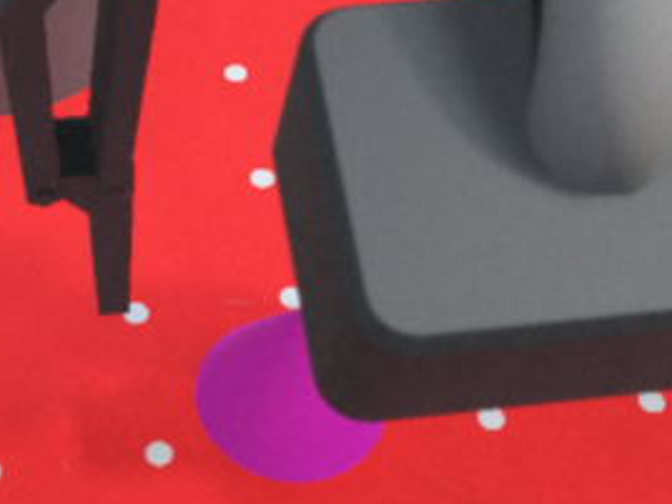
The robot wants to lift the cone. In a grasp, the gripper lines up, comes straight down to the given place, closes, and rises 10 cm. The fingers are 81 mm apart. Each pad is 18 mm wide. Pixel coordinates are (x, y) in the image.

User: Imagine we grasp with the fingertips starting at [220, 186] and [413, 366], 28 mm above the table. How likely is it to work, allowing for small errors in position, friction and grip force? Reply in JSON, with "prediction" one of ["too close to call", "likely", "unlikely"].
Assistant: {"prediction": "unlikely"}
